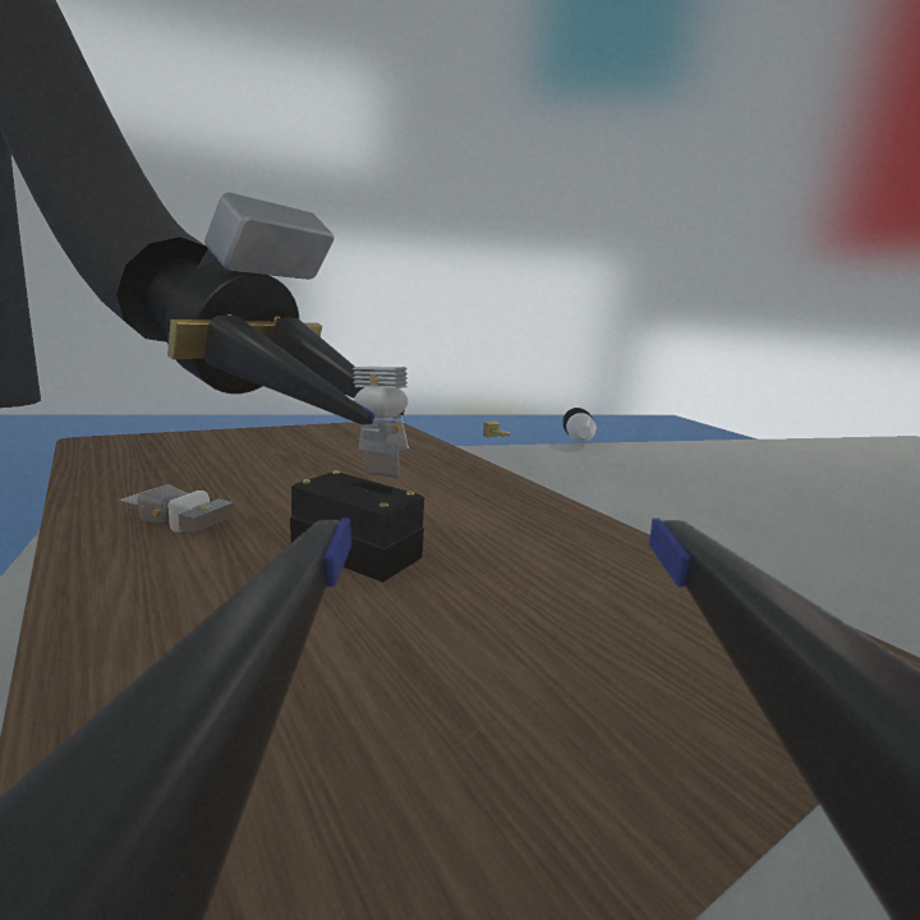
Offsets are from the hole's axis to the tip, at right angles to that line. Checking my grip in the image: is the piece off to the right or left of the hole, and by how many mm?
Right, 5.6 mm
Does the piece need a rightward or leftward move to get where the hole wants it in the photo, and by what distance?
Leftward, 5.6 mm
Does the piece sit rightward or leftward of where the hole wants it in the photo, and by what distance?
Rightward, 5.6 mm
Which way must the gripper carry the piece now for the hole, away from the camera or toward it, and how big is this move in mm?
Toward the camera, 6.8 mm.
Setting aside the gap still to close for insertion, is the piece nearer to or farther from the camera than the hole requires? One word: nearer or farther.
farther
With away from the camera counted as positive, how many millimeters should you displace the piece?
-6.8 mm
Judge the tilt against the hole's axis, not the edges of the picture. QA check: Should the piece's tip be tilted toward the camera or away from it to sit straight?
The tip should be tilted 4° away from the camera.
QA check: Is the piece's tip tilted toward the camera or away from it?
The tip is tilted 4° toward the camera.
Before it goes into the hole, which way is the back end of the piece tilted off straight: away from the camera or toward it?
The back end is tilted 4° away from the camera.
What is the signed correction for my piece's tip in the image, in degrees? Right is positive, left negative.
-5°
